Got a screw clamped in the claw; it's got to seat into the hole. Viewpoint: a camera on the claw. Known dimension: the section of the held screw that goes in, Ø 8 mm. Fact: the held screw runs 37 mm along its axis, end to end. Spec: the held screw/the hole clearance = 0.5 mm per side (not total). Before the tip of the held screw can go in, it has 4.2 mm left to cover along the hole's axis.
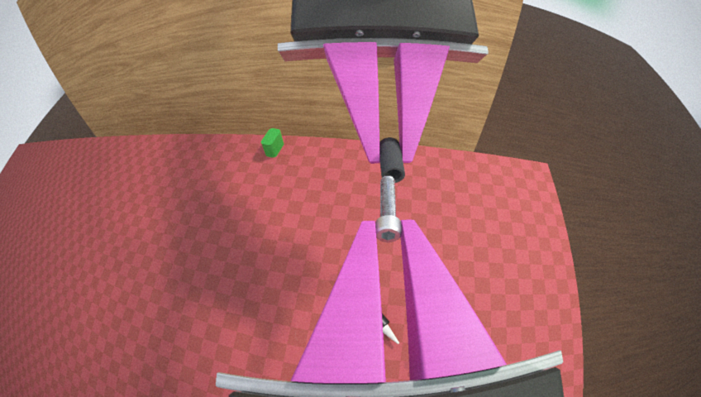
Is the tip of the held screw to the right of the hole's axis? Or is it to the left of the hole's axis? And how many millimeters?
Left, 4 mm
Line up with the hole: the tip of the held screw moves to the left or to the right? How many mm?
Right, 4 mm
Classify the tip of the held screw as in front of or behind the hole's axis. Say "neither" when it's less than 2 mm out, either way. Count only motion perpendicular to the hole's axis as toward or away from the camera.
neither
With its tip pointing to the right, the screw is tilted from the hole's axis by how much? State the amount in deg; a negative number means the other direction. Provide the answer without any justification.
4
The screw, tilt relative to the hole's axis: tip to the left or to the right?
Right
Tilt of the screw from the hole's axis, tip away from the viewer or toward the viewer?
Away
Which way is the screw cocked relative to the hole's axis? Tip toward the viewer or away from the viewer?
Away
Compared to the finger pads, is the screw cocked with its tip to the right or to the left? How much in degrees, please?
Right, 5 degrees
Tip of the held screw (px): (387, 180)
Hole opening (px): (393, 175)
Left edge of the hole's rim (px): (385, 177)
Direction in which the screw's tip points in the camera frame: [0.08, -0.72, 0.69]
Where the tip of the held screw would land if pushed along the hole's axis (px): (386, 175)
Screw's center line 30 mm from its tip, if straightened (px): (392, 227)
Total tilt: 8 degrees
